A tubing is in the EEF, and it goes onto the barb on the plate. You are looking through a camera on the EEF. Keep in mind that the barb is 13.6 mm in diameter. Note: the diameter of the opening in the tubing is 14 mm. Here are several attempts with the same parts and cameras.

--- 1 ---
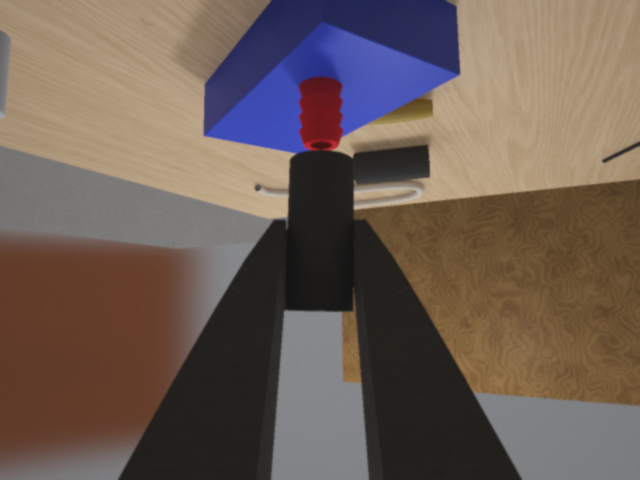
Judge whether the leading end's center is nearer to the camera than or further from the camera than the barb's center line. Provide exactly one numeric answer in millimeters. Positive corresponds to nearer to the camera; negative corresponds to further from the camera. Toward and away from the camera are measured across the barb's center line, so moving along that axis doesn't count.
+4.5
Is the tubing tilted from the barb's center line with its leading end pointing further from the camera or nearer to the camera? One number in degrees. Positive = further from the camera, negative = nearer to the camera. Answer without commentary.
+2.6
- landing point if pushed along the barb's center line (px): (321, 140)

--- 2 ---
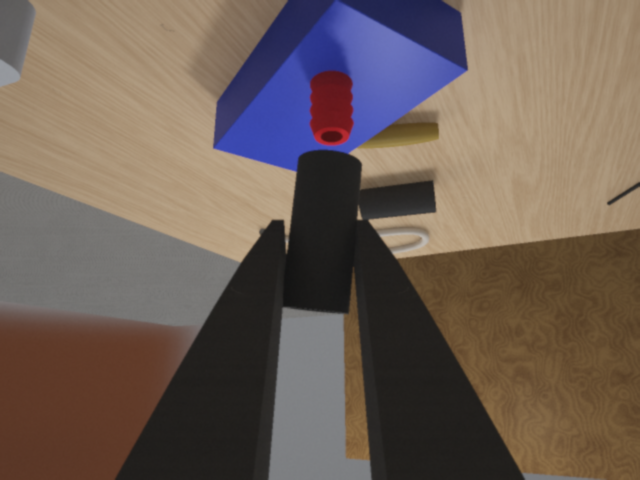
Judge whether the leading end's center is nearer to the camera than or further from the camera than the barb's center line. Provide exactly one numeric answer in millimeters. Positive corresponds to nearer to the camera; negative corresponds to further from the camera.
+2.0
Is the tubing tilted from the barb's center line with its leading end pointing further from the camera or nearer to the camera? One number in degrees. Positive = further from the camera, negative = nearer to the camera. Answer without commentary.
-6.7
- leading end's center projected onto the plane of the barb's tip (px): (329, 133)

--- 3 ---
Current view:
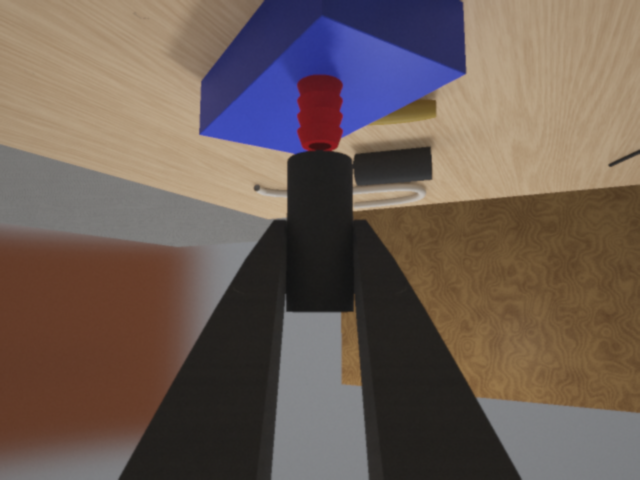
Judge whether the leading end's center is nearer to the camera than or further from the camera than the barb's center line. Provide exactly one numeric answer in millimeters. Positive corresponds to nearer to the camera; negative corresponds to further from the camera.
0.0
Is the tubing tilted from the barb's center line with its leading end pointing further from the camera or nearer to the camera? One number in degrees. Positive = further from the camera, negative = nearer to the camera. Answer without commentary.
0.0
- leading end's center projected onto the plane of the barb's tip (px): (320, 146)

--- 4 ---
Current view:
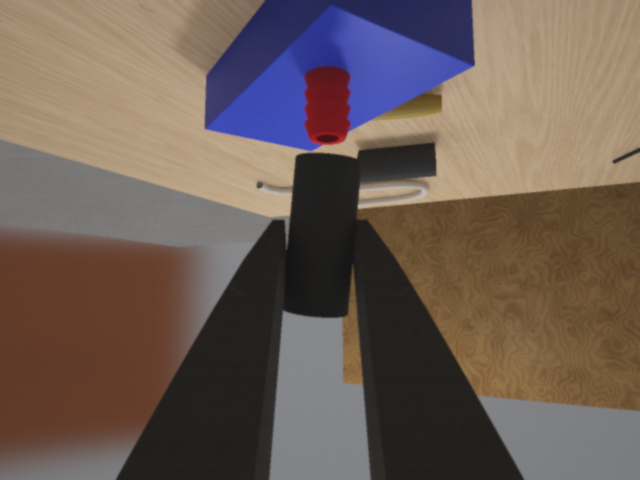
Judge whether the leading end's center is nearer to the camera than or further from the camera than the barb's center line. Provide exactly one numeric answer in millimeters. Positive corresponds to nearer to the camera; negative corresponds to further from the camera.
+2.2
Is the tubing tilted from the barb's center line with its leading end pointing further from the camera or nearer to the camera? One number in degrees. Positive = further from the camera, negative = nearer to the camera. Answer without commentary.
-7.6
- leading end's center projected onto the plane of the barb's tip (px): (328, 136)

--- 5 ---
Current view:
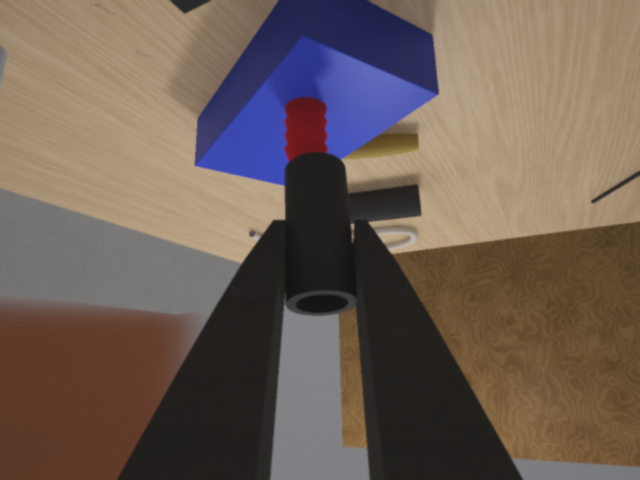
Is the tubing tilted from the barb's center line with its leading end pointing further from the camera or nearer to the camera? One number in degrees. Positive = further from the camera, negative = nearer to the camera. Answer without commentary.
+12.6
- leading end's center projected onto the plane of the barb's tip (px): (315, 162)

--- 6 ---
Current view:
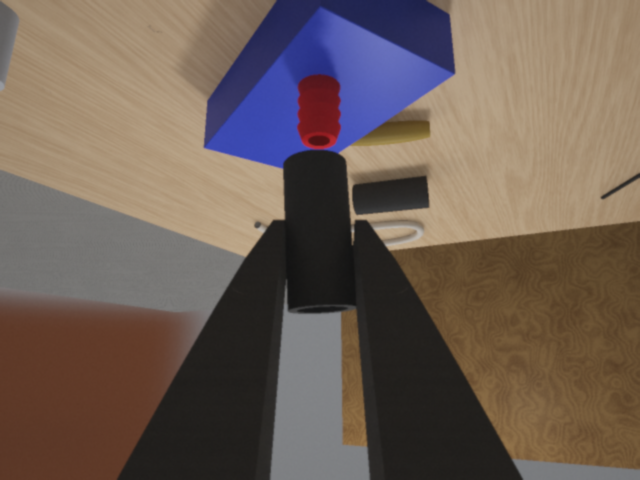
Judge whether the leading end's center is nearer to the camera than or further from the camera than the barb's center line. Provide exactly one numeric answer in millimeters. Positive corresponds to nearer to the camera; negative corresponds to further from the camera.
+1.1
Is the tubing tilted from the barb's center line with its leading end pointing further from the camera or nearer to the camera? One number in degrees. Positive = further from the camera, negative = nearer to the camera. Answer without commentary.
-0.1
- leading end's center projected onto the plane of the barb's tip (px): (314, 139)

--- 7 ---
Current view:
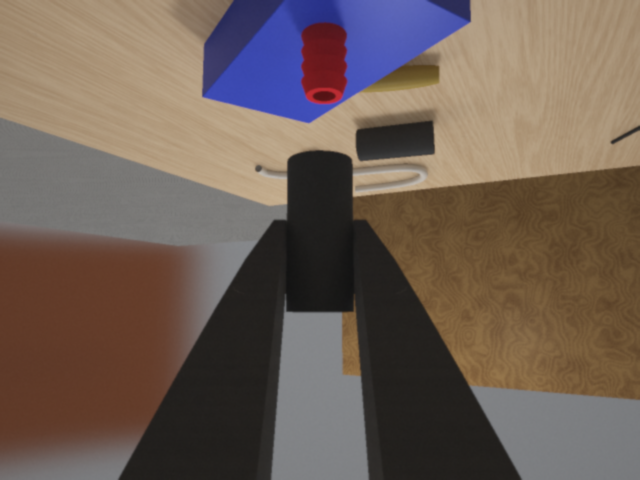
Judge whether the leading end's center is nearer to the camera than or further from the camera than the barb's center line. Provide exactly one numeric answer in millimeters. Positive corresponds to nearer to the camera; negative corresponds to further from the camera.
-2.1
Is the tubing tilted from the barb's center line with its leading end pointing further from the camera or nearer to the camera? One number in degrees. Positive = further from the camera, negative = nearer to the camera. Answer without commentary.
0.0
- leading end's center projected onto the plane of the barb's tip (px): (320, 99)

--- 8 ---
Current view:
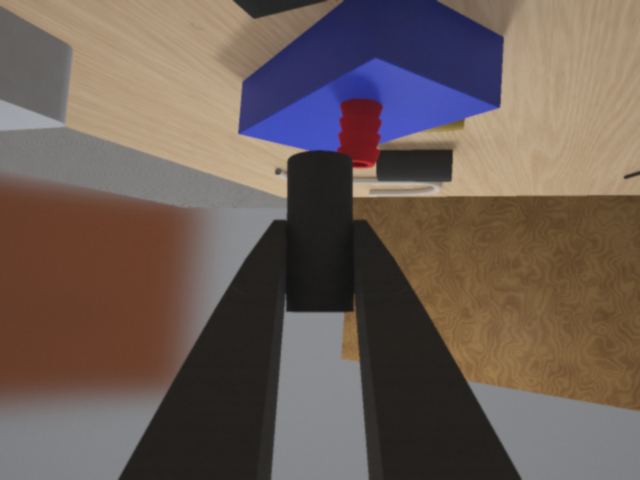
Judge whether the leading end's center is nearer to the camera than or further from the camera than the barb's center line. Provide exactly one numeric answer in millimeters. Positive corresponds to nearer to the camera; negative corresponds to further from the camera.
+10.8
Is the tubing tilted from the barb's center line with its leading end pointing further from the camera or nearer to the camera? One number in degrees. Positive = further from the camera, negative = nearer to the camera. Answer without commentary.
+3.8
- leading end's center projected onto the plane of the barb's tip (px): (320, 153)
